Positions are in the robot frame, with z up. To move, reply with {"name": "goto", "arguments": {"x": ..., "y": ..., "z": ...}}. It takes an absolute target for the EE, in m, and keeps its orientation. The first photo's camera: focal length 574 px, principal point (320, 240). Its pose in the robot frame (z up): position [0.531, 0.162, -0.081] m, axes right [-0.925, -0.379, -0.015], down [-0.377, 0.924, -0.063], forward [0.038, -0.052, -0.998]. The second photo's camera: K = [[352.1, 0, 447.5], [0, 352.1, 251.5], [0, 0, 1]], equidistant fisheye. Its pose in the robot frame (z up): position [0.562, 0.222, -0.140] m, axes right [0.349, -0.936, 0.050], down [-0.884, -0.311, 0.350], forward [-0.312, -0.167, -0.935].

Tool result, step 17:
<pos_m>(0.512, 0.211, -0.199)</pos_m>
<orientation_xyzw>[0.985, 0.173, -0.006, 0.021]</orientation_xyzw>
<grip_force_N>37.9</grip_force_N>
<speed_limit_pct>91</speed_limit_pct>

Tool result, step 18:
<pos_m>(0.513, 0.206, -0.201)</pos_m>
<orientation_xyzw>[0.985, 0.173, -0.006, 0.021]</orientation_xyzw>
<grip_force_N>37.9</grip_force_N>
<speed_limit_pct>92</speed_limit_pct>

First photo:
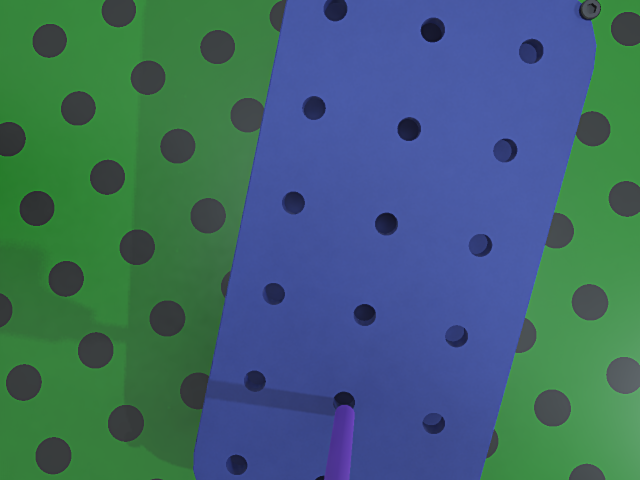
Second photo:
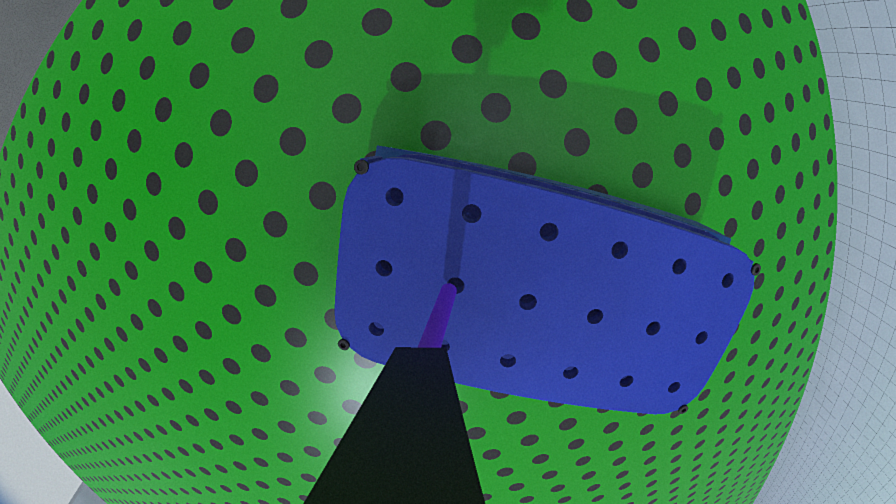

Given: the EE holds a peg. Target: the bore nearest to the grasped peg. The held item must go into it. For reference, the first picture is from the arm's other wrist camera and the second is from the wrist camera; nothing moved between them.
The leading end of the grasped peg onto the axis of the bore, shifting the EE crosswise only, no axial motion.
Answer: {"name": "goto", "arguments": {"x": 0.514, "y": 0.204, "z": -0.201}}

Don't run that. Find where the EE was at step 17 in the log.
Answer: (0.512, 0.211, -0.199)

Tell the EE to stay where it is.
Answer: {"name": "goto", "arguments": {"x": 0.513, "y": 0.206, "z": -0.201}}
